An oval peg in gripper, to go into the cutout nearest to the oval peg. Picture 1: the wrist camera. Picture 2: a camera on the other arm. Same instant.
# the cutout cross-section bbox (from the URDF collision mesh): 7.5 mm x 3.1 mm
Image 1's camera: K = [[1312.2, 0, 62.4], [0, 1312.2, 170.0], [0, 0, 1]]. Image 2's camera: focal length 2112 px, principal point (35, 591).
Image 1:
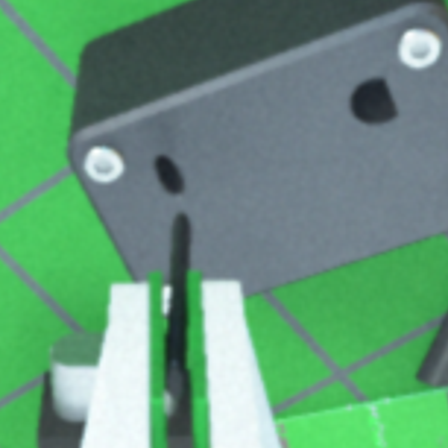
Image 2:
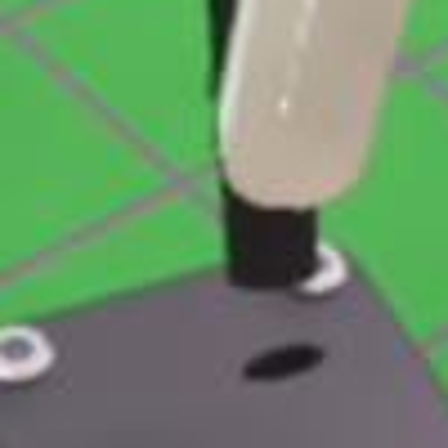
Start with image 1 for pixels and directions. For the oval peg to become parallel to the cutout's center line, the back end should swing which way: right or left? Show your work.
Leading end at (181, 228)
20 mm back along its center line: (177, 330)
If it were straight, that would be at (182, 315)
The difference has a component of 5.0 px left
At about 7.75 px/mm, that's 5.0 / 7.75 = 0.6 mm
Its back end leans asin(0.6 / 20) = 2° that way, so its leading end points right
=> Right
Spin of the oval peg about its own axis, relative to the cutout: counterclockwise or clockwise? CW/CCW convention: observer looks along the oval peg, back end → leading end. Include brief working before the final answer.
Across its leading end, its midline runs from (175, 228) to (188, 228)
Matched to the cutout, that would run from (175, 230) to (187, 226)
So it's rolled about 22° clockwise
=> Clockwise
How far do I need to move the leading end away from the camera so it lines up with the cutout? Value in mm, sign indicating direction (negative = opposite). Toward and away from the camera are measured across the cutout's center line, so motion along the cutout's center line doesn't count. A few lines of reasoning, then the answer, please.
Image 1: leading end at (181, 228), cutout at (169, 176)
Image 2: leading end at (273, 281), cutout at (283, 361)
Let g be the gap along the axis, d the offset away from image 1's camera, and s the offset to the right in image 1
s ≈ 1.8 mm
In image 1 it looks 7.4 mm out along the axis: 0.52 g + 0.85 d - 0.01 s = 7.4
In image 2 it looks 5.9 mm out along the axis: 0.68 g - 0.12 d - 0.72 s = 5.9
Solving: g = 10.9 mm, d = 2.0 mm
=> -2.0
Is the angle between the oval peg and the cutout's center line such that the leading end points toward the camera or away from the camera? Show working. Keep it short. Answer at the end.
If it were straight, the oval peg would be seen about 34° from end-on
It's seen about 42° from end-on
Its back end leans 42 - 34 = 8° away from the camera, so its leading end points toward the camera
=> Toward
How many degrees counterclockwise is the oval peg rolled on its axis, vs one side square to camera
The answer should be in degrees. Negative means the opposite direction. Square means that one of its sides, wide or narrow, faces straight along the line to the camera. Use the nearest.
+3
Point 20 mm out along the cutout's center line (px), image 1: (168, 253)
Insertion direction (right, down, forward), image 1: [0.07, -0.52, 0.85]
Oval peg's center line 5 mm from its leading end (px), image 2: (270, 233)
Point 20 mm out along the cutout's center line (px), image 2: (310, 179)
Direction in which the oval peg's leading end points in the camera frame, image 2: [0.13, 0.61, 0.78]
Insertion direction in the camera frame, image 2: [-0.01, 0.59, 0.81]
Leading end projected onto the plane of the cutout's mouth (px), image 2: (260, 376)
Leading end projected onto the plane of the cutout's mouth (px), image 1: (181, 187)
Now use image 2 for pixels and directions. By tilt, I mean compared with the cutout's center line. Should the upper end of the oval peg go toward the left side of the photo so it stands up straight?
No
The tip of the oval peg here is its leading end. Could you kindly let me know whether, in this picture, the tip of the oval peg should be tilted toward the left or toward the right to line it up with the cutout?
The tip should be tilted toward the left.
